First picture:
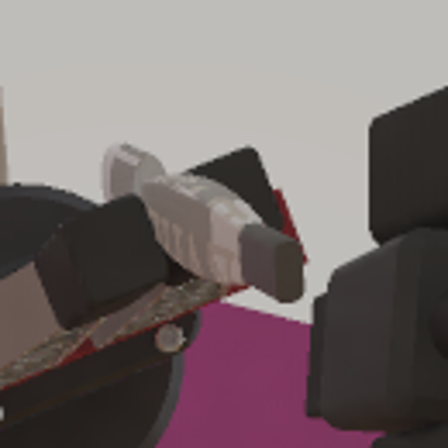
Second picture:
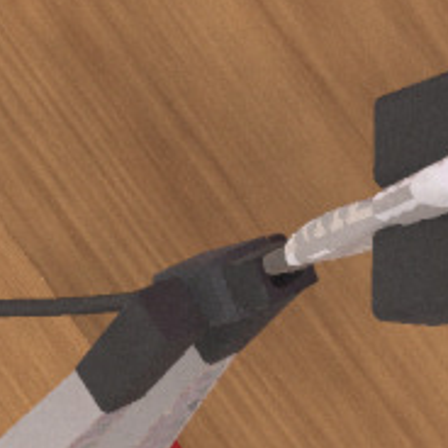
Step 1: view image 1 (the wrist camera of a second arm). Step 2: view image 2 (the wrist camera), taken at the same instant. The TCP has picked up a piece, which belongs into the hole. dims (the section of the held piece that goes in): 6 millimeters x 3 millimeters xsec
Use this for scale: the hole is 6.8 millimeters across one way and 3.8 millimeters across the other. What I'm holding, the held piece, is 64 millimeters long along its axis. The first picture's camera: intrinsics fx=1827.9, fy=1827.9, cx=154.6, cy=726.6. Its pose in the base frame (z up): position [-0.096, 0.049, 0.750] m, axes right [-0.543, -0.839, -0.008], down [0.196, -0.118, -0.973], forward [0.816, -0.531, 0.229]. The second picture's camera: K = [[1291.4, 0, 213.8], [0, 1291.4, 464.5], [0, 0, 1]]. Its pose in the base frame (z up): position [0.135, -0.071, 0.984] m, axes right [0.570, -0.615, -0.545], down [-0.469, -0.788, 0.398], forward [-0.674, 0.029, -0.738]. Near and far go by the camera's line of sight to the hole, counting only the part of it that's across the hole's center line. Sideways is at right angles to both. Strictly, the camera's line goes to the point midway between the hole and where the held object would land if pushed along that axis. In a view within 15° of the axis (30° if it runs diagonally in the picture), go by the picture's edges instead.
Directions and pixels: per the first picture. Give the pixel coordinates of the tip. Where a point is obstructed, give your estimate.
[289, 272]
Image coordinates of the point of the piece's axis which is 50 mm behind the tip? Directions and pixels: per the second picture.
[424, 197]
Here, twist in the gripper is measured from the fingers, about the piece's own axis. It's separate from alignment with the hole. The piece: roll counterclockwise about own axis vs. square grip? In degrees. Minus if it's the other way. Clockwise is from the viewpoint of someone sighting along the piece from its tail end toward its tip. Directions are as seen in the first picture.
+12
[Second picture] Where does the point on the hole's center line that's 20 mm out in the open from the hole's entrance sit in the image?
[369, 252]
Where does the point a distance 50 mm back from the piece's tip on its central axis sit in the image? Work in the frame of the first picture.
[148, 198]
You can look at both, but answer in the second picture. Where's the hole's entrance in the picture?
[287, 270]
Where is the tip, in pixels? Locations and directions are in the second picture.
[282, 262]
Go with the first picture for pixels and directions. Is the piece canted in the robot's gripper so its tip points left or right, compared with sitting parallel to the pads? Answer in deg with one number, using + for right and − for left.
-1
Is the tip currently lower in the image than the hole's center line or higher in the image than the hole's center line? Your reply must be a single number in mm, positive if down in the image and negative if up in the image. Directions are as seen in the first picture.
-9.5
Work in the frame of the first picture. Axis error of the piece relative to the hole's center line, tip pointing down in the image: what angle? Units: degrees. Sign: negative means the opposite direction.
+18
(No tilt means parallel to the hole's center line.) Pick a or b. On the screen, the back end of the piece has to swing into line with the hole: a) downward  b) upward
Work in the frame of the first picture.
a
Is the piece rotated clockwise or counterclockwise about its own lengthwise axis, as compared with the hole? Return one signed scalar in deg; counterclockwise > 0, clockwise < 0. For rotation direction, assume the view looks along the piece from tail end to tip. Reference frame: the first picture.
-14
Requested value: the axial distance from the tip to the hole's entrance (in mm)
12.1 mm
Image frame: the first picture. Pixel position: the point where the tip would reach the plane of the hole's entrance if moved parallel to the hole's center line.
[324, 253]
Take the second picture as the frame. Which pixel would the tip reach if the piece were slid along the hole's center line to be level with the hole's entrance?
[236, 273]
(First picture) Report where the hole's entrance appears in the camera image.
[349, 360]
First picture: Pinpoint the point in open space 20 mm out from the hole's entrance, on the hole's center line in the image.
[292, 377]
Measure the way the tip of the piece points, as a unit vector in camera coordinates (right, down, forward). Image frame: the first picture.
[0.27, 0.39, -0.88]
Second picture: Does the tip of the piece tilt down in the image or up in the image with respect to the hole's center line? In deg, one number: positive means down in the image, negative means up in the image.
+4
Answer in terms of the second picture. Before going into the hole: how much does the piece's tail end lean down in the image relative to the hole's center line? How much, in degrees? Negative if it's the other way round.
-4
